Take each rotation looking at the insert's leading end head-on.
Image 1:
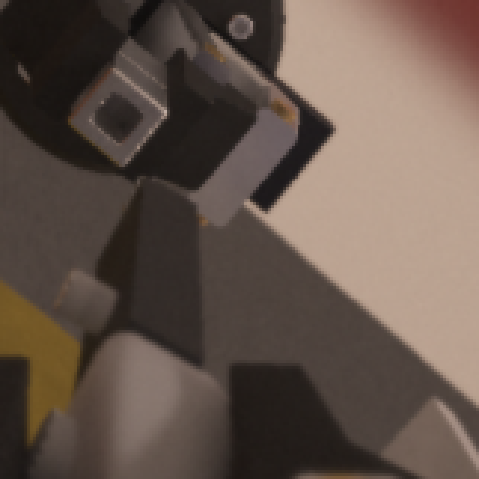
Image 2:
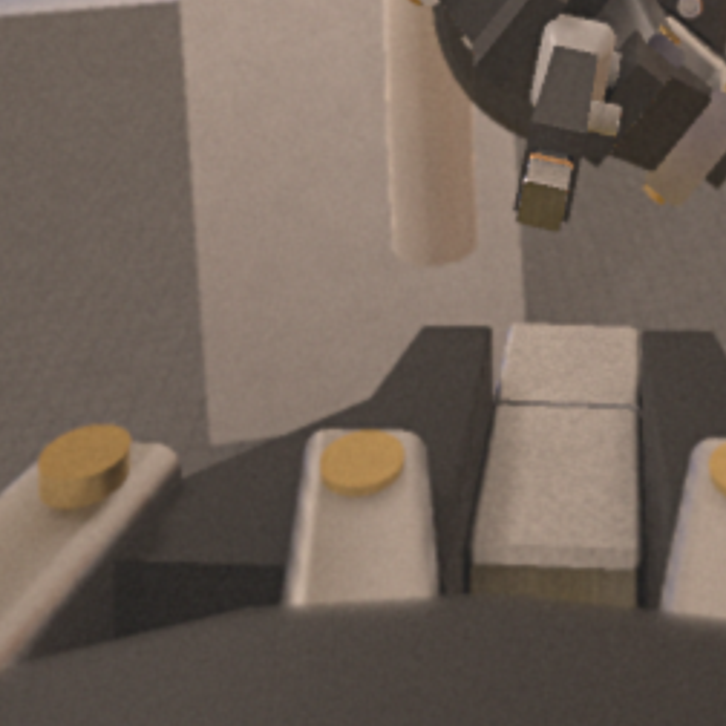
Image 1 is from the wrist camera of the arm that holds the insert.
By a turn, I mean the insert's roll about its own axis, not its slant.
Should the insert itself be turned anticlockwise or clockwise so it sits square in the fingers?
clockwise
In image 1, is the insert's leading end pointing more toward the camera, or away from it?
away
